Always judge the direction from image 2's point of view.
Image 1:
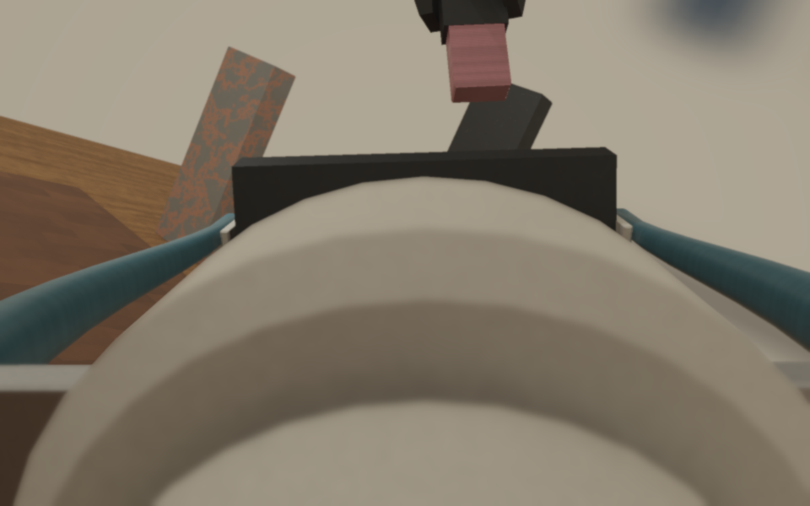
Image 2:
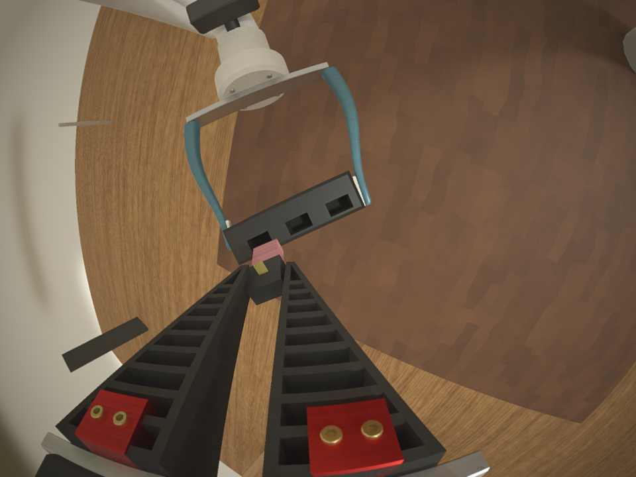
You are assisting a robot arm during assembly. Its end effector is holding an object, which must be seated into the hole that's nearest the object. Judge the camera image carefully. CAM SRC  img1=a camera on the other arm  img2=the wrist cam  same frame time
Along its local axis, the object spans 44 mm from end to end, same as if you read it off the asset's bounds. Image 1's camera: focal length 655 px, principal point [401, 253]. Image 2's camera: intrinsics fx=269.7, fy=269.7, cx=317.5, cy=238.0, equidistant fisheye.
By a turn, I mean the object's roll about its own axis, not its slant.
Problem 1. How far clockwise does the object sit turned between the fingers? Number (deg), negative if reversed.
-19
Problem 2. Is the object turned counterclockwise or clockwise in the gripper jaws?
counterclockwise
